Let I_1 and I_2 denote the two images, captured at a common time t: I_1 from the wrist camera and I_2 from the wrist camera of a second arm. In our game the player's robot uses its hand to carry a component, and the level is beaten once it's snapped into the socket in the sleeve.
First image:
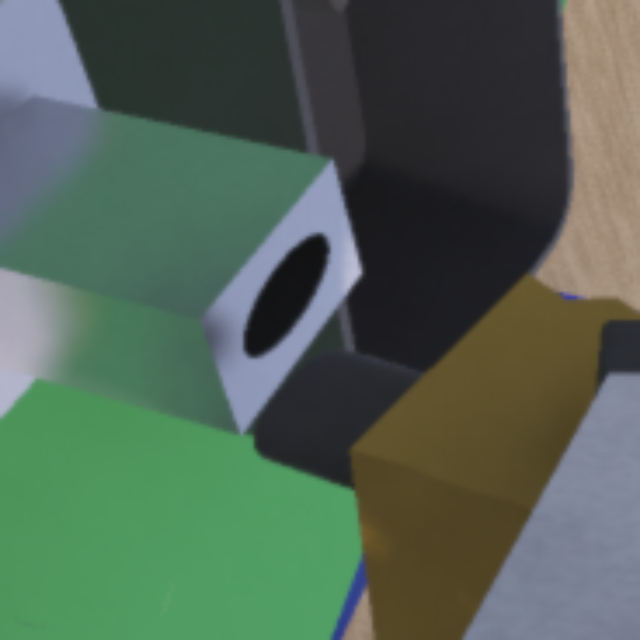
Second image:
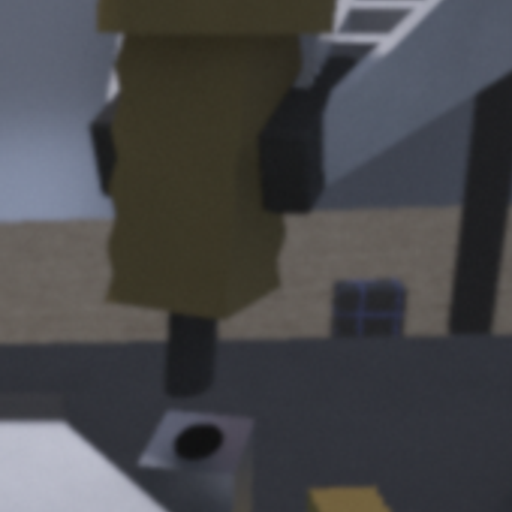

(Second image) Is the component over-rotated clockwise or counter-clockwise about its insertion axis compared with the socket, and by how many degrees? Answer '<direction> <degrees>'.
clockwise 11

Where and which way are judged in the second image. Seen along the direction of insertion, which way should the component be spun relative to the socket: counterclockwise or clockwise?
It should be spun counterclockwise.

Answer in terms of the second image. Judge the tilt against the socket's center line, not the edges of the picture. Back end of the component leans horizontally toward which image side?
Right

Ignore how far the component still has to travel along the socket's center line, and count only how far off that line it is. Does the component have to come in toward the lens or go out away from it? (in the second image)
in

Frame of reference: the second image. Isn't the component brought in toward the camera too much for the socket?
No

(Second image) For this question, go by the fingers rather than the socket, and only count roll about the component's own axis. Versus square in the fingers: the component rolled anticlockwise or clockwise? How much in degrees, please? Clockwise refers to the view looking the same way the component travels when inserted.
0 degrees

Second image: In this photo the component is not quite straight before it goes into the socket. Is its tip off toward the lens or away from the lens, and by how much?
Toward the lens, 4°

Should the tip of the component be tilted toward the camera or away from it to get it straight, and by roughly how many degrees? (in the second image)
Away from the camera, 4°
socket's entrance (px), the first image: (288, 294)
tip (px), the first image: (302, 400)
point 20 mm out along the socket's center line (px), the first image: (537, 355)
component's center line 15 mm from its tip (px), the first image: (485, 461)
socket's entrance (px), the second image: (198, 440)
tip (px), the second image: (189, 386)
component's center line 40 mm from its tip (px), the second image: (211, 70)
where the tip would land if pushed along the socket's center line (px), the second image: (188, 418)
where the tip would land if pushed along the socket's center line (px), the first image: (245, 385)

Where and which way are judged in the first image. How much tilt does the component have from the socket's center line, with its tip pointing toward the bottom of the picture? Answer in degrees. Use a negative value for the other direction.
-2

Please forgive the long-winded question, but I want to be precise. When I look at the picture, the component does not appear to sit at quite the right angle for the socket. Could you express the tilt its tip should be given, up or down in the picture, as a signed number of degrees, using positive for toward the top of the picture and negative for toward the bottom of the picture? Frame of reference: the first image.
-2°
